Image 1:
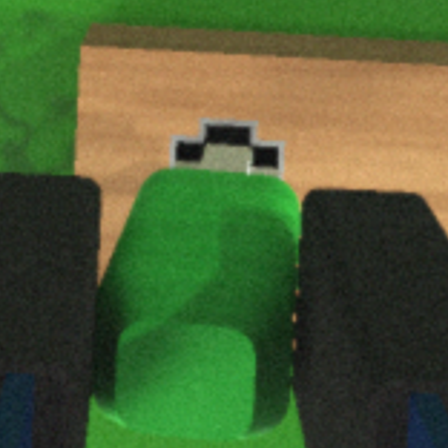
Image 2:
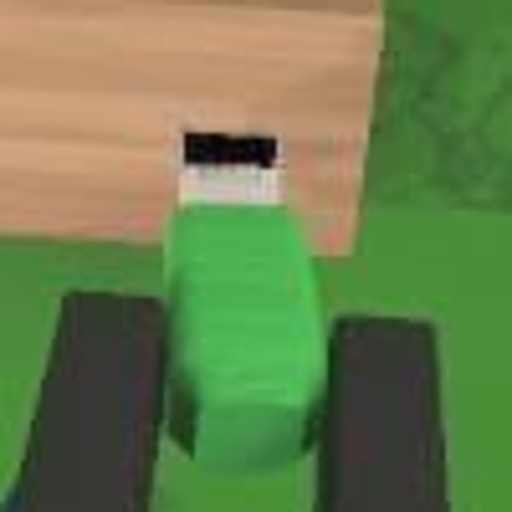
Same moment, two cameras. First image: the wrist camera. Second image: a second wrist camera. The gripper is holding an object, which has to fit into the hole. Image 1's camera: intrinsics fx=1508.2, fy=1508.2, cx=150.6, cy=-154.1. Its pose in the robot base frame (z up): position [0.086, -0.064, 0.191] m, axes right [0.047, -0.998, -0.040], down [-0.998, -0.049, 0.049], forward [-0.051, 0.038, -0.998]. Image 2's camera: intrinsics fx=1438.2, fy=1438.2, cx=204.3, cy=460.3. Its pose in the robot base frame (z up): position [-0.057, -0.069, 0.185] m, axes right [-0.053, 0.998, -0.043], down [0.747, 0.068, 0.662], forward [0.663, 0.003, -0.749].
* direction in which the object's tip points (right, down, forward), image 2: [-0.03, -0.65, 0.76]
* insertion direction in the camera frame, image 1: [0.04, -0.05, 1.00]
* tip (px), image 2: (227, 188)
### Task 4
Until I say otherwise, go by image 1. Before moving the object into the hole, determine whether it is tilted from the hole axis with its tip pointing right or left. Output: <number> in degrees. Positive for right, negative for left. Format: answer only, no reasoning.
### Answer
+4
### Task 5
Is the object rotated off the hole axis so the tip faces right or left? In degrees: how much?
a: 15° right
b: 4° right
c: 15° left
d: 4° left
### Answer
b
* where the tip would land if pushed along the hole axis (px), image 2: (229, 157)
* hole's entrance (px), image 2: (229, 158)
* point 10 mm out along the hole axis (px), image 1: (226, 197)
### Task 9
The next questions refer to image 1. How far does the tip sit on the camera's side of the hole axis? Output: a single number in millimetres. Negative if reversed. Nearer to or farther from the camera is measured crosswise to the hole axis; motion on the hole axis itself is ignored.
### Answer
-0.1
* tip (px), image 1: (226, 193)
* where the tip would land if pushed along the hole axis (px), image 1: (226, 174)
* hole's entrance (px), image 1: (226, 173)
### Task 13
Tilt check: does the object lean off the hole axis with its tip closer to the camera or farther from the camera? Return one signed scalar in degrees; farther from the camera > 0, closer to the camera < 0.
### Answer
-1
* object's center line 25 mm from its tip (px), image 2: (237, 298)
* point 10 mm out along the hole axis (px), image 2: (227, 197)
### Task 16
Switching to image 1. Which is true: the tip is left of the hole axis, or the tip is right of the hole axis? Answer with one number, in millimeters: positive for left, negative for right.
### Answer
0.0
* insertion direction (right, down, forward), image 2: [0.04, -0.66, 0.75]
